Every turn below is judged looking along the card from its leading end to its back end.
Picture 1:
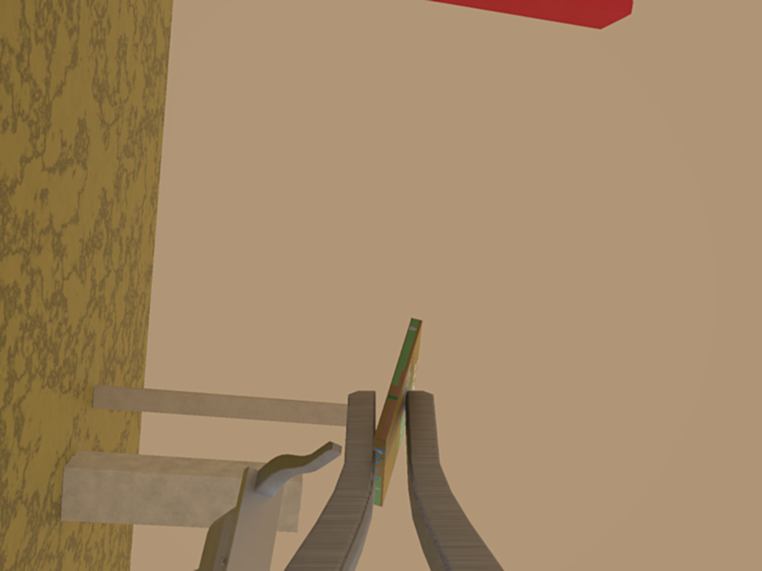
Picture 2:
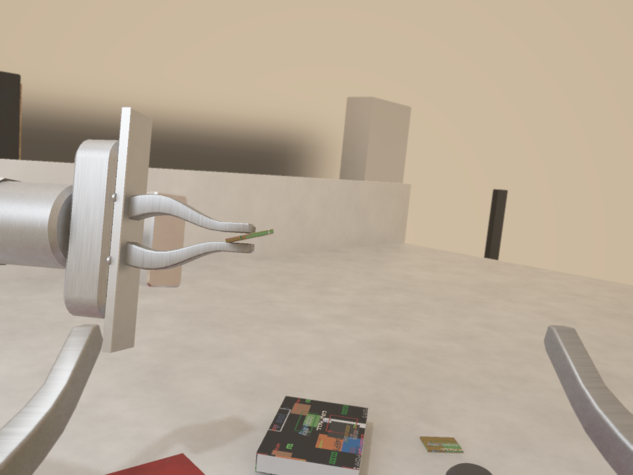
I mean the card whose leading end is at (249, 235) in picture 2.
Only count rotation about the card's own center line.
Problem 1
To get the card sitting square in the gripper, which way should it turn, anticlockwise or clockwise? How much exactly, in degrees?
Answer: clockwise, 16°
